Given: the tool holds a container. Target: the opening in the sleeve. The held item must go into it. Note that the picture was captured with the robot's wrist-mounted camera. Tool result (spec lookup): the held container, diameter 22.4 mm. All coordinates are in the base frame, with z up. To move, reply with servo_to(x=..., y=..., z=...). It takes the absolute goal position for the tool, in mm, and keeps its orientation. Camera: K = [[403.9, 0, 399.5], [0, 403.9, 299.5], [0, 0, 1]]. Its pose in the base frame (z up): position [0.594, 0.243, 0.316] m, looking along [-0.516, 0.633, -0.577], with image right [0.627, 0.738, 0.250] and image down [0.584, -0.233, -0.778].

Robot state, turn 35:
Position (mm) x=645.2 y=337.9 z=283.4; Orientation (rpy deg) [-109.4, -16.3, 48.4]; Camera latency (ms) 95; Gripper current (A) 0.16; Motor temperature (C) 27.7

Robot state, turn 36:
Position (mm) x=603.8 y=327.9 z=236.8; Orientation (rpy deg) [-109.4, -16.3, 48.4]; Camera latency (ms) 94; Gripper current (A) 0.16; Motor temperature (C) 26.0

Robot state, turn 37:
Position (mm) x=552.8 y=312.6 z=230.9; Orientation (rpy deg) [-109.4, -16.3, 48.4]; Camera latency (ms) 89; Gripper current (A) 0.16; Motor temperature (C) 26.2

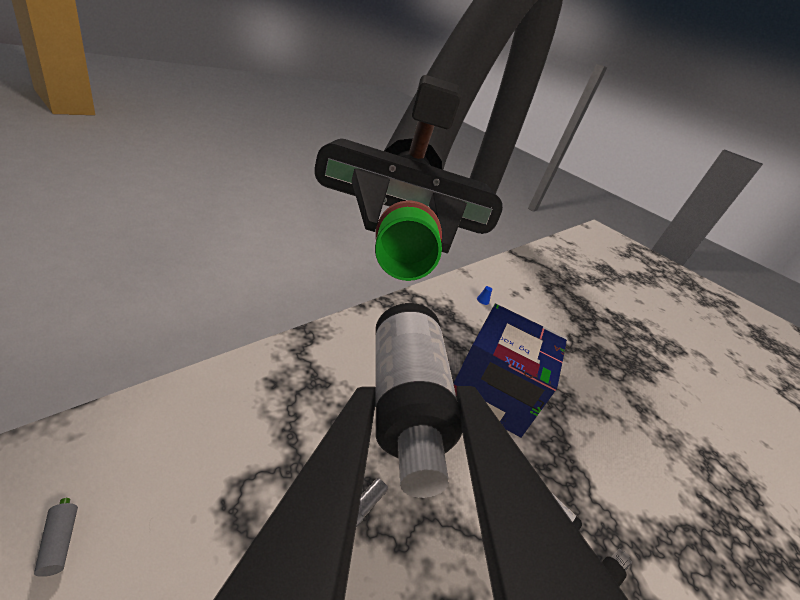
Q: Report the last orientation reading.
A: [-109.4, -16.3, 48.4]
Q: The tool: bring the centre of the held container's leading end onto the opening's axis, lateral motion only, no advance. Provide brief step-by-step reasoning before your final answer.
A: Now at x=552.8 y=312.6 z=230.9
Move by x=-3.6 y=-0.9 z=10.7
x: 552.8 - 3.6 = 549.2
y: 312.6 - 0.9 = 311.7
z: 230.9 + 10.7 = 241.6
Answer: servo_to(x=549.2, y=311.7, z=241.6)
